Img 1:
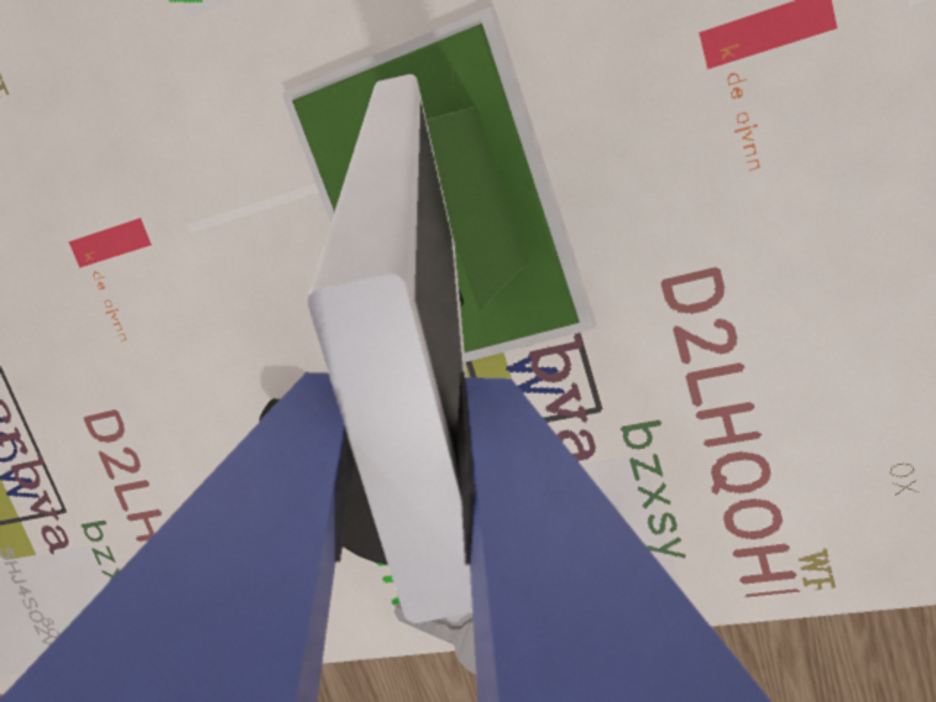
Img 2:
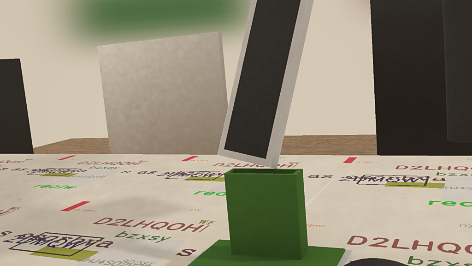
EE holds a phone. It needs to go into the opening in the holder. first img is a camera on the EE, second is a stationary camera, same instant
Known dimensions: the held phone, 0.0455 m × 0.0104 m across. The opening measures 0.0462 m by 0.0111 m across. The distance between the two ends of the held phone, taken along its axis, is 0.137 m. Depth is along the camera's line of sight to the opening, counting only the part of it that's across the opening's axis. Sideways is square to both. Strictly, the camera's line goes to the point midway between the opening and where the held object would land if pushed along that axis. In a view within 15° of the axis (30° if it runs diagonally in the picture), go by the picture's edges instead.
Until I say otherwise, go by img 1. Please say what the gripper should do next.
Swing the phone's back end 14° toward the top of the picture and 14° away from the viewer, pivoting on its tip. Twist it 9° anticlockwise, as seen from its back end. Move the phone 1.39 cm toward the bottom of the picture and 0.90 cm away from the viewer. Then slide it straight in.
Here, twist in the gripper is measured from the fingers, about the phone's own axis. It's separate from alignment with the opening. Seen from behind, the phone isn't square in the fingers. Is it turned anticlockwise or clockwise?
anticlockwise
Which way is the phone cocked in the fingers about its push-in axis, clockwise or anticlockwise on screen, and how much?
anticlockwise, 15°
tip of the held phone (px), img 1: (416, 169)
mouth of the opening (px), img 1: (417, 229)
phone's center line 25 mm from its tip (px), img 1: (415, 196)
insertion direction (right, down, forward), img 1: [0.29, -0.32, 0.90]
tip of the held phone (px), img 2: (246, 161)
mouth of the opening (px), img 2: (263, 171)
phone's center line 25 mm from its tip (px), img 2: (254, 127)
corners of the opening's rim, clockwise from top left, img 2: (229, 172), (235, 169), (297, 169), (292, 173)
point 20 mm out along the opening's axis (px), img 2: (260, 142)
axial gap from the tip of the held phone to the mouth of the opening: 0.52 cm
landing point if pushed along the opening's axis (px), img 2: (247, 168)
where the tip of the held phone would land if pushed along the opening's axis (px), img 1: (423, 166)
